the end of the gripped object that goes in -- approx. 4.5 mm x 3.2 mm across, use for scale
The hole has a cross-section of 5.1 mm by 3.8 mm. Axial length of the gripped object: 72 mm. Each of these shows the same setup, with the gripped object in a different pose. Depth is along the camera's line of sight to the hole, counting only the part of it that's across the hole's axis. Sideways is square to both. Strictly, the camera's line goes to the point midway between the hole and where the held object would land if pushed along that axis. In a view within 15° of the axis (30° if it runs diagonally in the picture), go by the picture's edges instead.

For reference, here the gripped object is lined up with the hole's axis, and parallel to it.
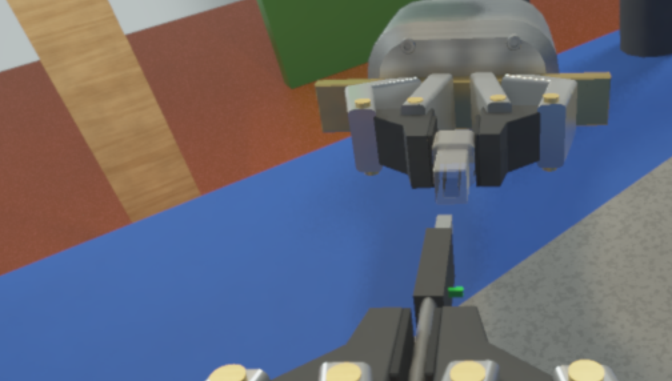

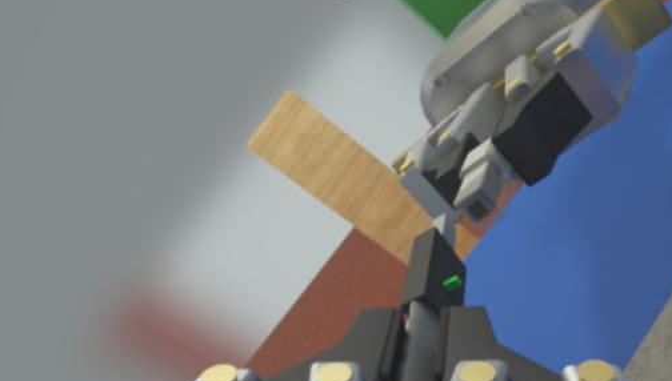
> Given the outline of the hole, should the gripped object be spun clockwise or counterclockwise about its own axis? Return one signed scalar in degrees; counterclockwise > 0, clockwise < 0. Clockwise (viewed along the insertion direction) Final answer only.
7.8
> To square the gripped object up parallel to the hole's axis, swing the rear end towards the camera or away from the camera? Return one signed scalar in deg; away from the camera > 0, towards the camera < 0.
6.8
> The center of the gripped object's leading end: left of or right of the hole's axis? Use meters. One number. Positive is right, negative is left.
-0.006
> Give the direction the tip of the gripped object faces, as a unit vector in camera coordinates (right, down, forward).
[0.02, -0.53, 0.85]

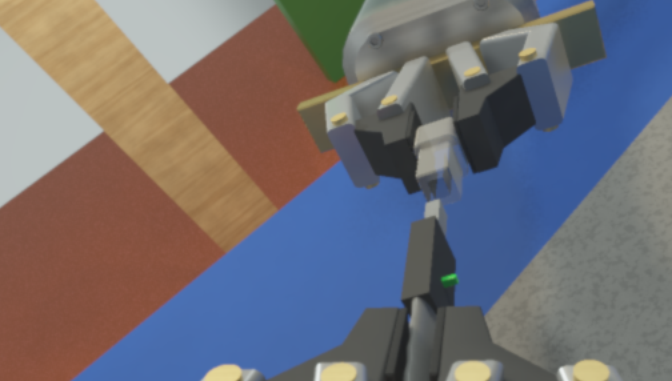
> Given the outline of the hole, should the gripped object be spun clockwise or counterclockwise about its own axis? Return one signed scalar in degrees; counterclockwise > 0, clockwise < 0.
0.0
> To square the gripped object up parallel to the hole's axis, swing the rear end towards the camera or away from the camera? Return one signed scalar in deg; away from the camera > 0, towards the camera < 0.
0.1
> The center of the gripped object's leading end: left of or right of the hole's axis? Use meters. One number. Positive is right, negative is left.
0.000
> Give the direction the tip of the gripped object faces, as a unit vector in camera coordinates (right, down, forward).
[-0.01, -0.60, 0.80]

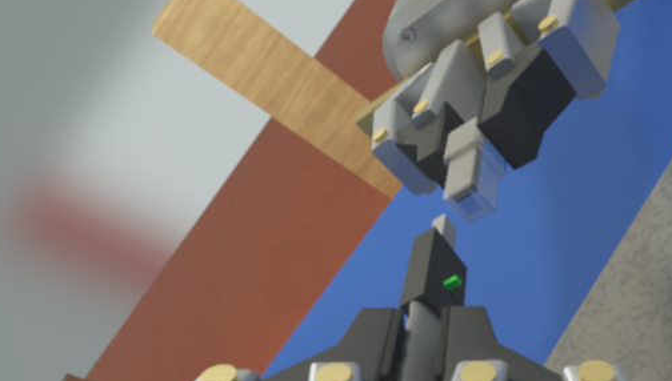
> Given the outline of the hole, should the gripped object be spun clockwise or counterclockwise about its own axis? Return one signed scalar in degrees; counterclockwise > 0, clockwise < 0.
3.5
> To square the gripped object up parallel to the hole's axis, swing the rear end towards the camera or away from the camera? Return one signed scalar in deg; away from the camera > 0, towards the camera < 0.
14.0
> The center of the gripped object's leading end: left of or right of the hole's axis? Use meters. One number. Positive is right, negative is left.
-0.005
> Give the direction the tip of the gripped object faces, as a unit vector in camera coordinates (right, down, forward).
[0.02, -0.53, 0.85]

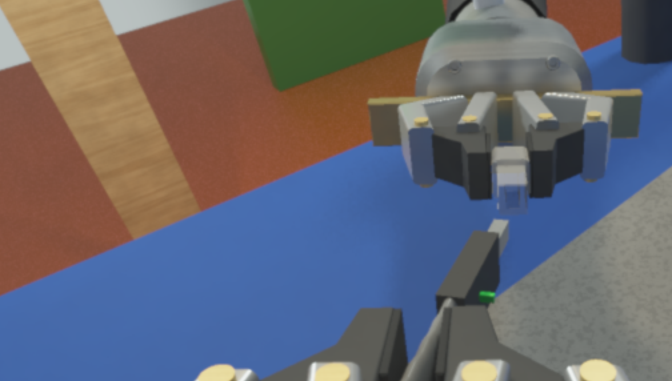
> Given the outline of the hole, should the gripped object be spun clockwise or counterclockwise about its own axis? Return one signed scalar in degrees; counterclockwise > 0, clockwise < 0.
0.0
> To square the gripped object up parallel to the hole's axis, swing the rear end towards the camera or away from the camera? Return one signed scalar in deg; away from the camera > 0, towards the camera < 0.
2.1
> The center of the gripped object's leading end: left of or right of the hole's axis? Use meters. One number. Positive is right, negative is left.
-0.003
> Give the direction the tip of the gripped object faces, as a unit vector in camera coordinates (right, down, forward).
[0.26, -0.50, 0.83]

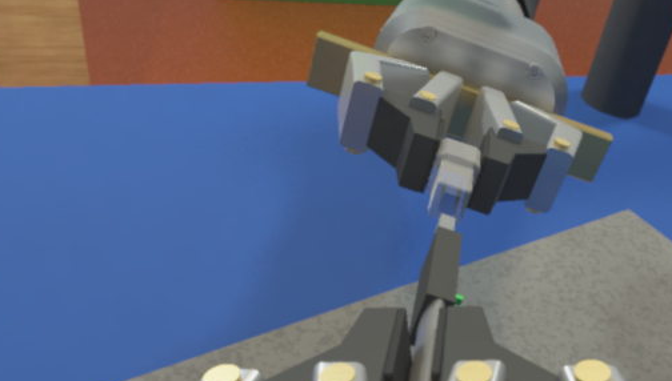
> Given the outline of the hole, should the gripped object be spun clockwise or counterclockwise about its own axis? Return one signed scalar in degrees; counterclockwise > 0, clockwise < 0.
1.1
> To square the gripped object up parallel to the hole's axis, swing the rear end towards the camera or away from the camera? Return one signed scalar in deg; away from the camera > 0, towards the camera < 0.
0.0
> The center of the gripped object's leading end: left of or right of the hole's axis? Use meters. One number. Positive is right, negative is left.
0.000
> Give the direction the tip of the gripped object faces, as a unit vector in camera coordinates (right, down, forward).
[0.02, -0.53, 0.85]

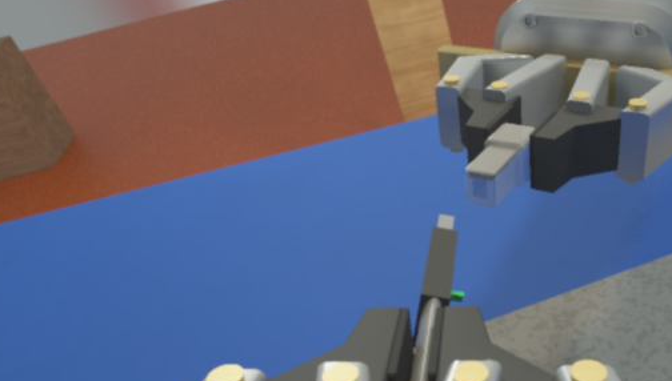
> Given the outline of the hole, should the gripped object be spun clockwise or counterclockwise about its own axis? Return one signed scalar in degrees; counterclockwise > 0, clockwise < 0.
13.0
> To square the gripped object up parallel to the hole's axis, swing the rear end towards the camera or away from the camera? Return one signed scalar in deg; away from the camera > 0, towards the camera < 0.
20.9
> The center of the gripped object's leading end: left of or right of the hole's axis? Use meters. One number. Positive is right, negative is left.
0.000
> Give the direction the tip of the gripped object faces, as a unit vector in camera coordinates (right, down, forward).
[0.02, -0.53, 0.85]
